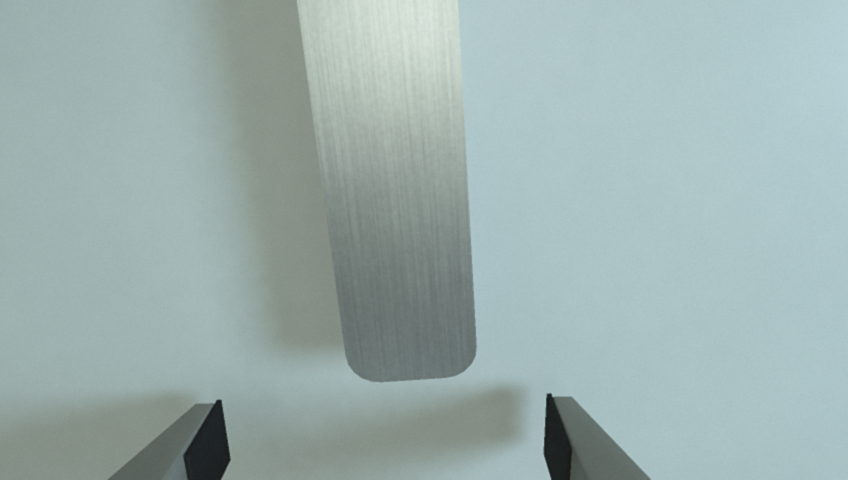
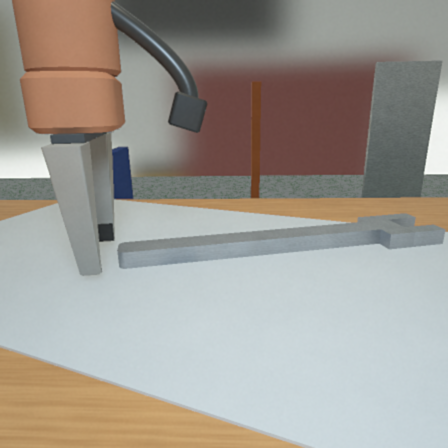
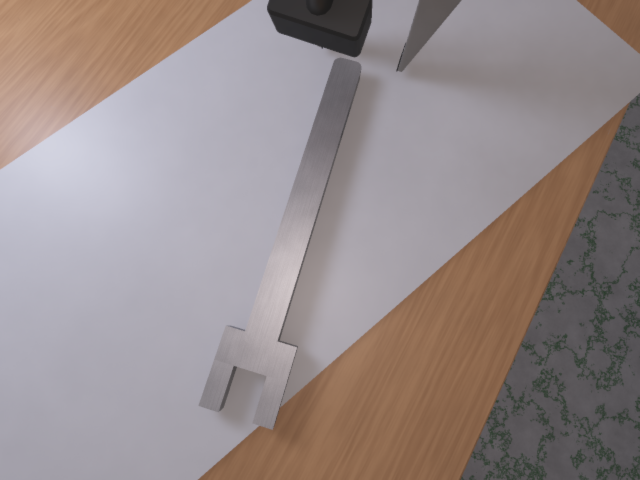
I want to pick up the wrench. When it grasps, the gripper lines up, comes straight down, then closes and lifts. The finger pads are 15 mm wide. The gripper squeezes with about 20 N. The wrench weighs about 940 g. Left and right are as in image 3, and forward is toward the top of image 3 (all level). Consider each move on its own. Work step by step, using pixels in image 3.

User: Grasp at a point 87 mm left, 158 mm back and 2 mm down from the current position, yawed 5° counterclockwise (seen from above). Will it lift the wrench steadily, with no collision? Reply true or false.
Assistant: Open fingertips: (216, 216) and (298, 236)
Their height above the table: 4 mm
Way in: a finger hits the wrench at (296, 243).
Answer: false

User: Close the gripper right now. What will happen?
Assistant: Open fingertips: (325, 42) and (398, 64)
Their height above the table: 6 mm
Way in: clear.
Between the pads: nothing. They close 9 mm to the side of it.
Answer: The fingers miss it, and close on air.

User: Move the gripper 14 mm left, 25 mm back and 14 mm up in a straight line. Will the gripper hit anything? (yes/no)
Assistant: Path of the gripper's tip: (361, 53) to (347, 67)
Height above the table: 6 mm to 20 mm
Nothing is in the way.
Answer: no

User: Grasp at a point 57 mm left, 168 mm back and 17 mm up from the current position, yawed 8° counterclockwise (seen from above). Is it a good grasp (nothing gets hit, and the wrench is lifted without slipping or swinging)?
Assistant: Open fingertips: (248, 223) and (338, 242)
Their height above the table: 23 mm
Way in: clear.
Between the pads: nothing. They close 8 mm short of it.
Answer: No

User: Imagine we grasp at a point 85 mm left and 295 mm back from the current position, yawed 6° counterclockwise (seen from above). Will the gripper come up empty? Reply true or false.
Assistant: Open fingertips: (206, 400) and (298, 424)
Their height above the table: 6 mm
Way in: a finger hits the wrench at (206, 391).
Answer: true

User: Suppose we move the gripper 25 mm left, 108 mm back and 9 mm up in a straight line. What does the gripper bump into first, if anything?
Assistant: Path of the gripper's tip: (361, 53) to (335, 162)
Height above the table: 6 mm to 14 mm
Nothing is in the way.
Answer: Nothing
